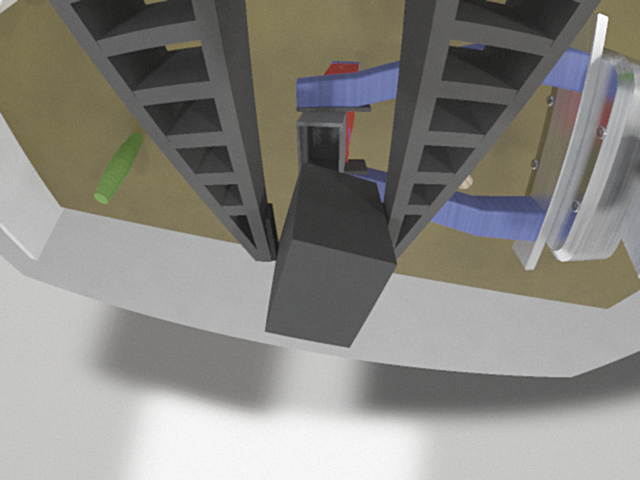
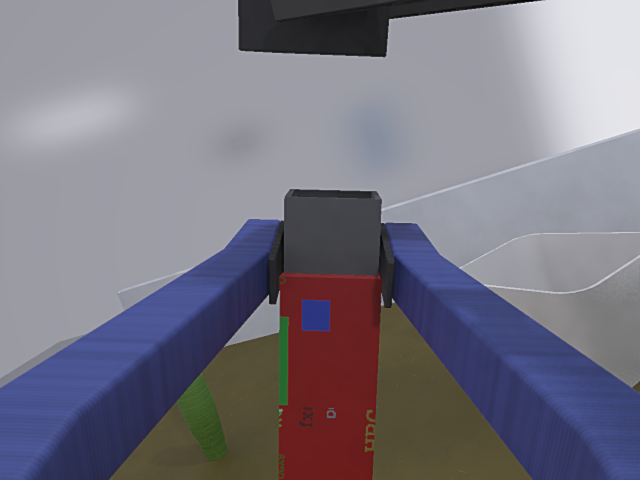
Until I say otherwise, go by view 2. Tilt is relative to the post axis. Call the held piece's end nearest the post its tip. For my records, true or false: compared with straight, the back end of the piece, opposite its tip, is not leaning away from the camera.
True
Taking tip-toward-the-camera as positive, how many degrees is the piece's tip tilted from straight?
-7 degrees
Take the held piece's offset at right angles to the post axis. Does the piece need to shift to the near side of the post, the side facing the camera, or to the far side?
far
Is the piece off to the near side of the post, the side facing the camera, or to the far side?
near
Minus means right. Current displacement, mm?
5 mm
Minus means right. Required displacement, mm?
-5 mm
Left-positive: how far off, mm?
5 mm
